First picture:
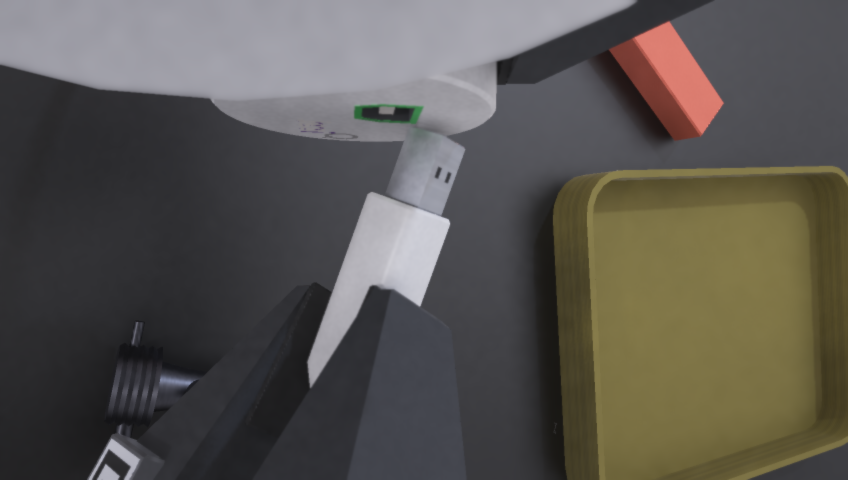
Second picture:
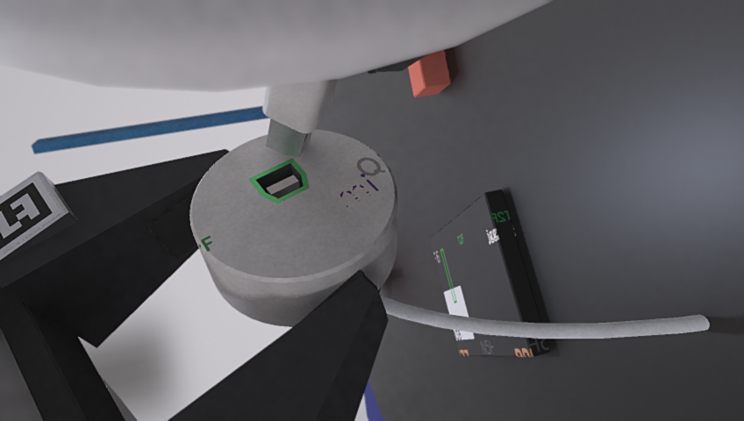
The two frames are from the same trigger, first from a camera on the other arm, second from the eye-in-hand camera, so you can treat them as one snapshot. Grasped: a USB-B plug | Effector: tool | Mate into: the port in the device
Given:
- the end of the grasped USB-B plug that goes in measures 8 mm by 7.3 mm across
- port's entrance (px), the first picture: (387, 113)
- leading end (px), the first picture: (436, 135)
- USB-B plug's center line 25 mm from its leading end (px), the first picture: (383, 281)
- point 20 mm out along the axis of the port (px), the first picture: (384, 248)
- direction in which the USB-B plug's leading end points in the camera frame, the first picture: [0.34, -0.94, -0.04]
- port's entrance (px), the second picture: (281, 181)
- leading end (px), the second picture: (289, 141)
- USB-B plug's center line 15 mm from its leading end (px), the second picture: (300, 94)
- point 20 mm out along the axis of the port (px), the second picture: (265, 102)
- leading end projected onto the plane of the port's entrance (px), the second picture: (290, 146)
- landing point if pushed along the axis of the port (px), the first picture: (436, 126)

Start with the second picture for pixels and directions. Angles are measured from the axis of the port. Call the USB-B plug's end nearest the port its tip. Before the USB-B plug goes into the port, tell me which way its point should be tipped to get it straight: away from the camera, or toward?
Toward

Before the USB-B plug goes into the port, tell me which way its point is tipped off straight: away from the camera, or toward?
Away

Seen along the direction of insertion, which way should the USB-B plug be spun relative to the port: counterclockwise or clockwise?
It should be spun clockwise.

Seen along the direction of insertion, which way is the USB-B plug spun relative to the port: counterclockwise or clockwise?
It's spun counterclockwise.

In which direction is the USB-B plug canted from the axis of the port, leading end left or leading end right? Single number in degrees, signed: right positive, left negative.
-13.9

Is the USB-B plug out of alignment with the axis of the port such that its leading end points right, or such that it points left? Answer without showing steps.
left

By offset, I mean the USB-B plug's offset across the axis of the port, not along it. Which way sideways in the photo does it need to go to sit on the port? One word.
left

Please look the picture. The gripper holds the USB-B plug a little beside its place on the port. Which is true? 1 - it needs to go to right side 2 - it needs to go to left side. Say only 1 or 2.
2

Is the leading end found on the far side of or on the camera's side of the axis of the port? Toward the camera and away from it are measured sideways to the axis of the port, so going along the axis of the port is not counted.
far side

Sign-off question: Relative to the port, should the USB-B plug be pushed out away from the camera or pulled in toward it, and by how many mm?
In toward the camera, 10.3 mm

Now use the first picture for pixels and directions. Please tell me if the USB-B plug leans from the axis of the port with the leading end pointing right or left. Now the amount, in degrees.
right, 18.9°
